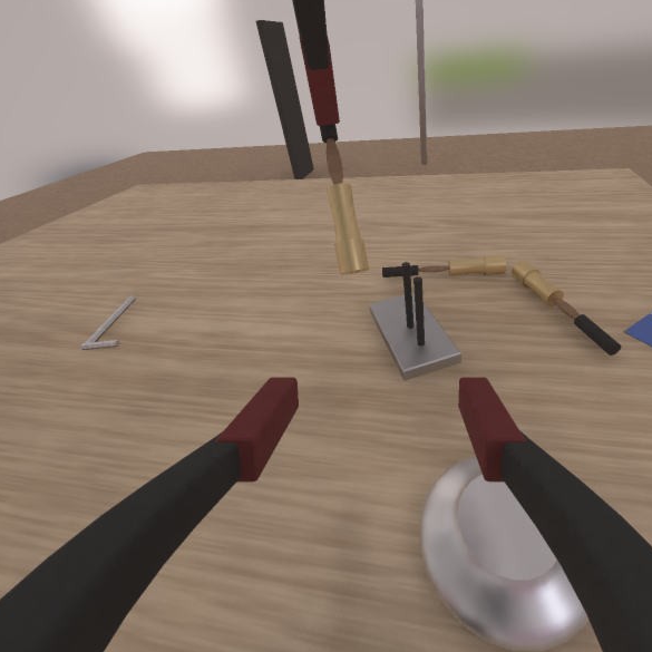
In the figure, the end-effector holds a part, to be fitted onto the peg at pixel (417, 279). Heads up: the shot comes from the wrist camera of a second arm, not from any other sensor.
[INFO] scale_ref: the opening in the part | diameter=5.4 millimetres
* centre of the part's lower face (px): (354, 272)
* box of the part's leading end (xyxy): [339, 269, 369, 275]
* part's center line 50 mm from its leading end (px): (338, 183)
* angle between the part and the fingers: 65°
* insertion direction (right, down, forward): [0.08, 0.80, 0.59]
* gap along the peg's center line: 8.1 mm
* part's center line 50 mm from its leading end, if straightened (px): (338, 181)
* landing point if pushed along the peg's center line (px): (356, 284)
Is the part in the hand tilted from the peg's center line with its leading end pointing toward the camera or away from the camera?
toward
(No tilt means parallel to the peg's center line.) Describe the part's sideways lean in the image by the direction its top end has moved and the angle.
Left, 4°
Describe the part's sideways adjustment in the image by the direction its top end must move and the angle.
Right, 4°
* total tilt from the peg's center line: 35°
